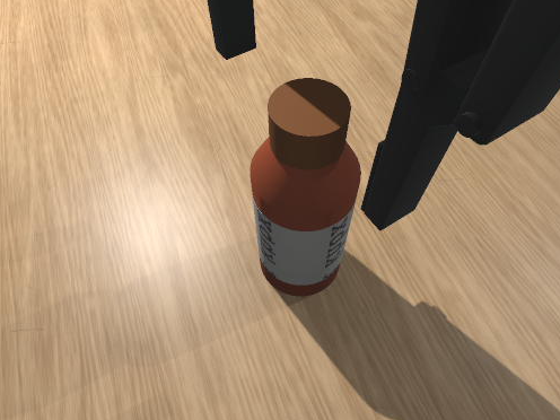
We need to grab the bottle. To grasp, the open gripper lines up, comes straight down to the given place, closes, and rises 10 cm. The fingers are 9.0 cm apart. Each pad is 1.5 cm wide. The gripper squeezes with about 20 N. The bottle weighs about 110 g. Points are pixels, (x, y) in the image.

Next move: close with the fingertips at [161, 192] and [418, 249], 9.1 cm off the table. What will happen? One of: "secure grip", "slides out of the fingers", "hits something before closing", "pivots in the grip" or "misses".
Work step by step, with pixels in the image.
Way in: clear.
Between the pads: nothing. They close 0.9 cm to the side of it.
Answer: misses
